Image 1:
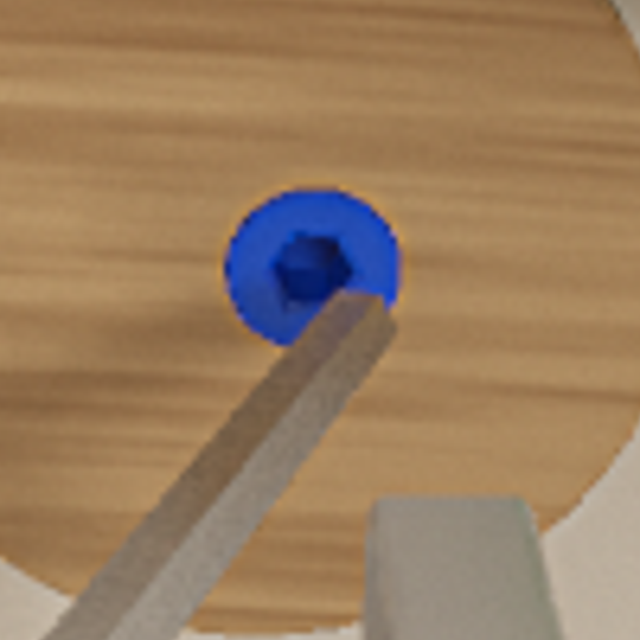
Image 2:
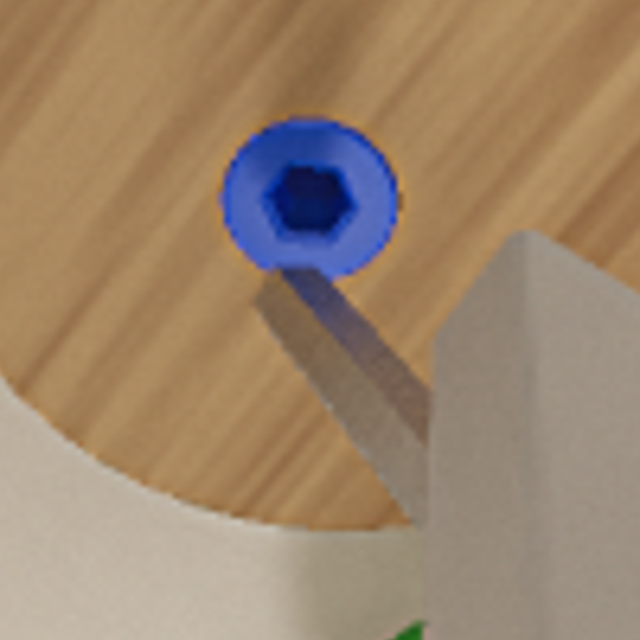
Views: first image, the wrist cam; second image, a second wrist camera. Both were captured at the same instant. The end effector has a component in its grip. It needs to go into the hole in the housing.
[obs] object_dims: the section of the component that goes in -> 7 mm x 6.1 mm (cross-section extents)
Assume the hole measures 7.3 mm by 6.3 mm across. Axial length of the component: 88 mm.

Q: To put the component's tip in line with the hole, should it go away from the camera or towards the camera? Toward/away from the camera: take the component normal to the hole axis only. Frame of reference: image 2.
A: towards
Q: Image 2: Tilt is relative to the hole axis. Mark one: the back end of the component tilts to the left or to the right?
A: right
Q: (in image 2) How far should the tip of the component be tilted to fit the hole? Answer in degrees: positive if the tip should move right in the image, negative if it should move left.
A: +13°
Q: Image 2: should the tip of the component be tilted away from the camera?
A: no
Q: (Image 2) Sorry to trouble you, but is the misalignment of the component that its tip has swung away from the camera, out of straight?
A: Yes
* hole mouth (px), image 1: (314, 274)
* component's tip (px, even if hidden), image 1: (358, 325)
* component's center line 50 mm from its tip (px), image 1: (181, 549)
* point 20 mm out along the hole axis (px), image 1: (328, 372)
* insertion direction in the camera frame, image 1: [0.00, -0.55, 0.84]
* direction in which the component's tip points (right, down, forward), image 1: [0.30, -0.43, 0.85]
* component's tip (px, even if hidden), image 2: (292, 299)
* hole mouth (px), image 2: (309, 204)
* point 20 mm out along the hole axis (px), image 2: (295, 302)
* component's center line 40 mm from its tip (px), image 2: (405, 435)
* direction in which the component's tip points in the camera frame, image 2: [-0.26, -0.36, 0.90]
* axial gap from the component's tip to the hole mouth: 13 mm
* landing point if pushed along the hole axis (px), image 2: (302, 236)
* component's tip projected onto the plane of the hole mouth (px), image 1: (347, 263)
